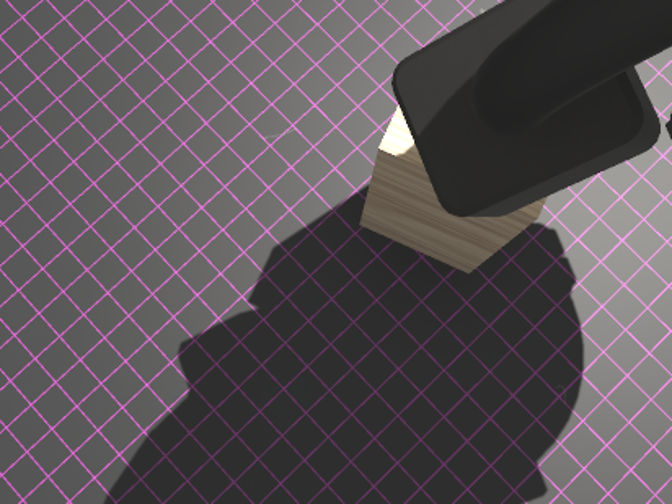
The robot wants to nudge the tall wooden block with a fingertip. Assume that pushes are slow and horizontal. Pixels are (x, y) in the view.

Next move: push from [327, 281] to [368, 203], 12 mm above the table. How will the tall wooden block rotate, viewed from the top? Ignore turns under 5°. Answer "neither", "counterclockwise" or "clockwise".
clockwise
